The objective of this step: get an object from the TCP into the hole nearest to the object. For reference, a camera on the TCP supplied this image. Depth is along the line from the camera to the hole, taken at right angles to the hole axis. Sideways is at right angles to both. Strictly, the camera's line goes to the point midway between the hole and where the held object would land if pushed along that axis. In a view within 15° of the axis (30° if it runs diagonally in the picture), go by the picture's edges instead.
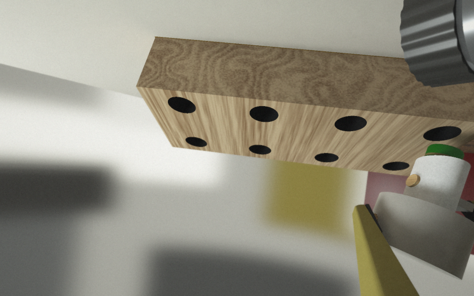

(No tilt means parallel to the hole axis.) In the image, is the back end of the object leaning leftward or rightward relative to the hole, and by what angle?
Leftward, 23°
